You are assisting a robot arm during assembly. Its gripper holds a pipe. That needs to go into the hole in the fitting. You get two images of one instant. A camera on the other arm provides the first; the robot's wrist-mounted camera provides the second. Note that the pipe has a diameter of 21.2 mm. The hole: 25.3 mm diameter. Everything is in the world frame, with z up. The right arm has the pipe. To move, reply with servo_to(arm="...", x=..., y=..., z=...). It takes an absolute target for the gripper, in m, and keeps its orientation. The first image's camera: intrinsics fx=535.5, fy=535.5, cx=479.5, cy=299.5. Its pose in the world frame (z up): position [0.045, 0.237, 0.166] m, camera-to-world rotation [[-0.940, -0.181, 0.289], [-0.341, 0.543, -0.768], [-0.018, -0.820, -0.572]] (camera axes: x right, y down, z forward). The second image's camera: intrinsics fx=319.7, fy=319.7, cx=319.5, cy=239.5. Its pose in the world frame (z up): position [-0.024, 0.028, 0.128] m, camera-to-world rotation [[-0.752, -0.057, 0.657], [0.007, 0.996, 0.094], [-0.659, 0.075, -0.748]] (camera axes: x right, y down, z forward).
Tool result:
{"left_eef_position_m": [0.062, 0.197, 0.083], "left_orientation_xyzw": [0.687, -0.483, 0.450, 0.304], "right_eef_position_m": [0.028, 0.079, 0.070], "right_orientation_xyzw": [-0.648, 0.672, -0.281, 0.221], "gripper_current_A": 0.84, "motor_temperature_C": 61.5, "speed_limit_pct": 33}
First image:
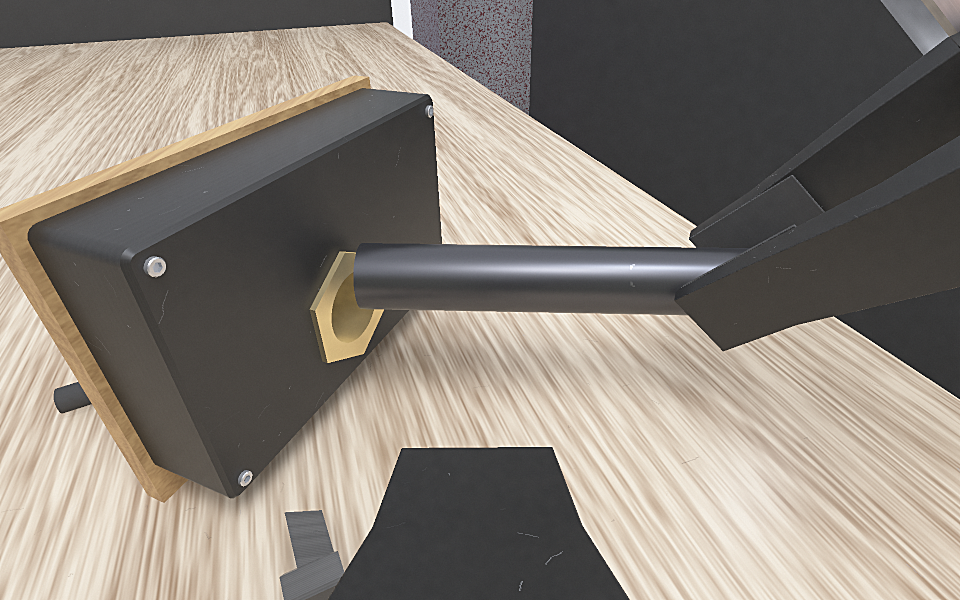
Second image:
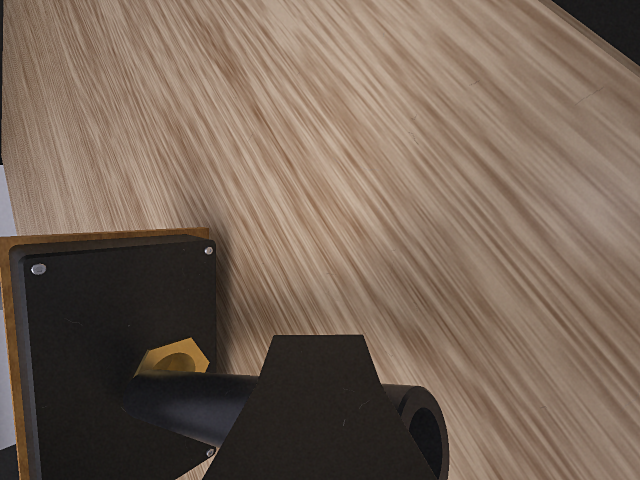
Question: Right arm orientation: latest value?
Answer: [-0.648, 0.672, -0.281, 0.221]
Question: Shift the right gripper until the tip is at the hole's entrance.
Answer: servo_to(arm="right", x=0.033, y=0.079, z=0.056)
